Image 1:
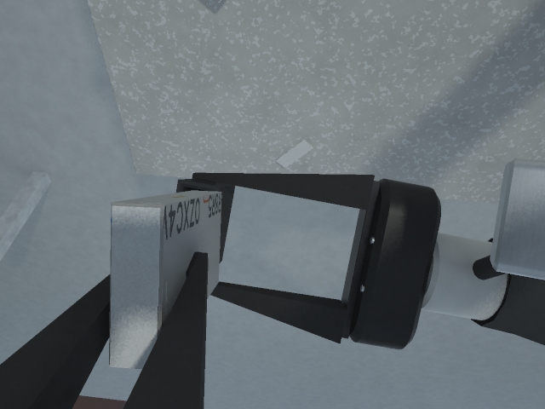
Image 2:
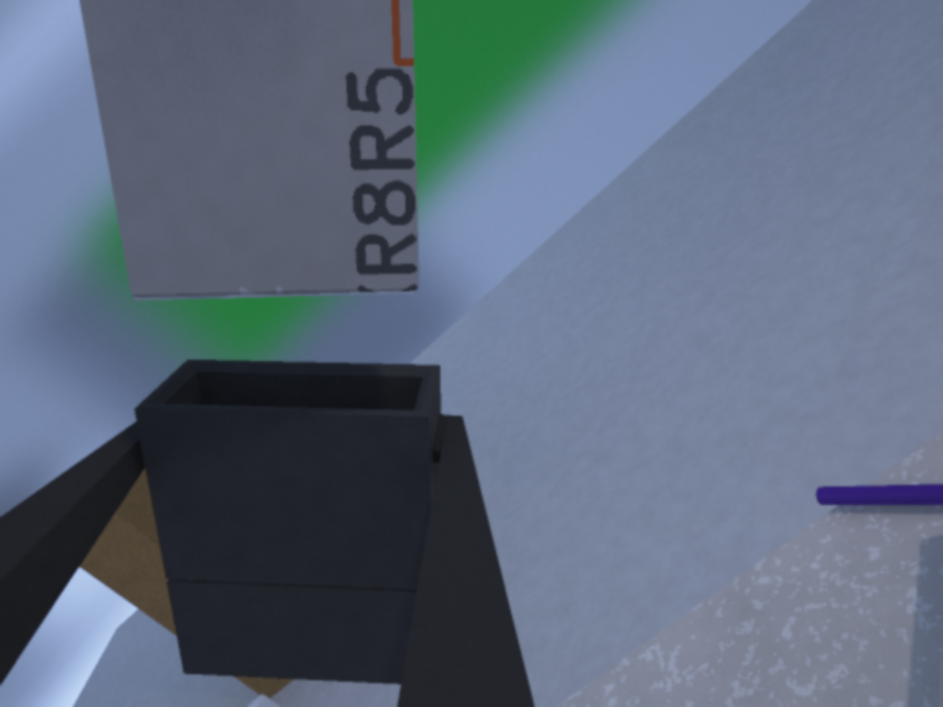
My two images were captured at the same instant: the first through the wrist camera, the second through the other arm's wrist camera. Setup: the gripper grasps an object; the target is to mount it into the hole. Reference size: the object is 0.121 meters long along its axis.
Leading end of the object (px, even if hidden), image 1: [206, 236]
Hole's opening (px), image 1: [191, 231]
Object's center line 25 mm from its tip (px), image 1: [197, 242]
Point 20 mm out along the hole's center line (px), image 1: [183, 235]
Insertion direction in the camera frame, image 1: [0.06, -0.08, 1.00]
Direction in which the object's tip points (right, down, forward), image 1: [0.06, -0.08, 1.00]
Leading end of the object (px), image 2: [284, 285]
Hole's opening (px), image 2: [297, 384]
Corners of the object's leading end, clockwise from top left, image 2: [136, 300], [161, 277], [415, 272], [416, 293]
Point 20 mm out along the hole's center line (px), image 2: [289, 305]
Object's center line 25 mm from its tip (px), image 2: [272, 161]
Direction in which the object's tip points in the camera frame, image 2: [0.00, 0.93, 0.38]
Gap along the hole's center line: 29.7 mm
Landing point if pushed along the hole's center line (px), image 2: [296, 413]
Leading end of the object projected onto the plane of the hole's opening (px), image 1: [214, 230]

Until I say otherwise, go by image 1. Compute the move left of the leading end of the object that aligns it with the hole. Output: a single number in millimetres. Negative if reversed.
16.4

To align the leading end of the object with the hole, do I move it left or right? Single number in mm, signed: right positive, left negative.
-16.4

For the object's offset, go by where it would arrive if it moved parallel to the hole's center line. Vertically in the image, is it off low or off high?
High

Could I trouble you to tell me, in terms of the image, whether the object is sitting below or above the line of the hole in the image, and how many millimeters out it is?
Above, 1.2 mm

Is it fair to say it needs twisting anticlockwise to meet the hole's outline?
No

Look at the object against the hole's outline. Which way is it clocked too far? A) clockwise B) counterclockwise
B
